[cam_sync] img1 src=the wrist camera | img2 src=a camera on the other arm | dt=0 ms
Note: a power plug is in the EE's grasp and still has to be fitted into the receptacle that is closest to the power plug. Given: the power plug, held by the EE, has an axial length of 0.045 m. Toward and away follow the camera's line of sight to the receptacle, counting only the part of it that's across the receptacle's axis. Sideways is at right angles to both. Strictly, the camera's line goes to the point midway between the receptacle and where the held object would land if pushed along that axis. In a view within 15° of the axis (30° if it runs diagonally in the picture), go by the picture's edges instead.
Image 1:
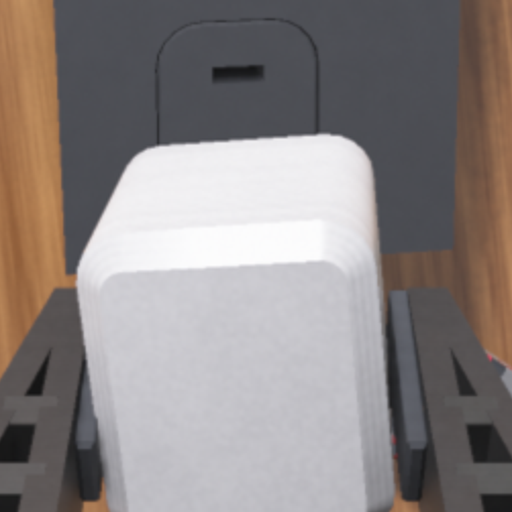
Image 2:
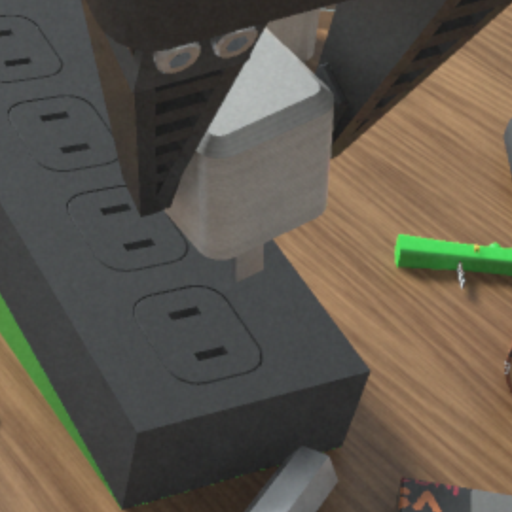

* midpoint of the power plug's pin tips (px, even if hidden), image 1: (268, 216)
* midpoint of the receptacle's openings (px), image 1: (238, 118)
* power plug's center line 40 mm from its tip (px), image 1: (239, 377)
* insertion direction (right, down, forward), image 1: [-0.14, -0.23, 0.96]
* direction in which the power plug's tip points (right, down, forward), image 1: [0.08, -0.24, 0.97]
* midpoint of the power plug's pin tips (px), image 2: (230, 255)
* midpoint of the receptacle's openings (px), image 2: (197, 333)
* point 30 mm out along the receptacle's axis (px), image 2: (223, 224)
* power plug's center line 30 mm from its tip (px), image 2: (228, 137)
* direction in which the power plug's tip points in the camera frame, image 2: [0.05, 0.54, 0.84]
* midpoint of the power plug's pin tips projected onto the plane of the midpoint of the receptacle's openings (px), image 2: (207, 347)
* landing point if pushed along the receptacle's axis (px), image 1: (239, 149)

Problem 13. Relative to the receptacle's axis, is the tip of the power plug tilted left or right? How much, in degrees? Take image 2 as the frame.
right, 10°

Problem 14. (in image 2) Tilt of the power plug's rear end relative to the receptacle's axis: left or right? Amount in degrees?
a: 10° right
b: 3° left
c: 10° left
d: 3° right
c

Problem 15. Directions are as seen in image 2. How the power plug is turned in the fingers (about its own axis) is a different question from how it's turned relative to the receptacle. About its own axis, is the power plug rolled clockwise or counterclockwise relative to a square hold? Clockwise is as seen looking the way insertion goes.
counterclockwise

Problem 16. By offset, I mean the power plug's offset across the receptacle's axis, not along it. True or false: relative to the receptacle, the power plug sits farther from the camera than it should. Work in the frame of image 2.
False

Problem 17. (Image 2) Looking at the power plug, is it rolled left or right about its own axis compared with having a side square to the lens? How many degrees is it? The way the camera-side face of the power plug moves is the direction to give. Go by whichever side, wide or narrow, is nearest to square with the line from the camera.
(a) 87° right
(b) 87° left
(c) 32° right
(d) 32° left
c

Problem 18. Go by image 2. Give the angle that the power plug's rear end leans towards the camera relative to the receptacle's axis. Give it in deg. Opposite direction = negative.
+8

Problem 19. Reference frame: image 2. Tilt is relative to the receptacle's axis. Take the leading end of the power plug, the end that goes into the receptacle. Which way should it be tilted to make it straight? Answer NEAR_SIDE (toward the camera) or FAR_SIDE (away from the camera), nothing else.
NEAR_SIDE

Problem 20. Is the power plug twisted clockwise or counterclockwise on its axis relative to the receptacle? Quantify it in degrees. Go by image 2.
counterclockwise, 5°

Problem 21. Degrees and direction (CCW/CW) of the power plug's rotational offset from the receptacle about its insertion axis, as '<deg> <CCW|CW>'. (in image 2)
5 CCW
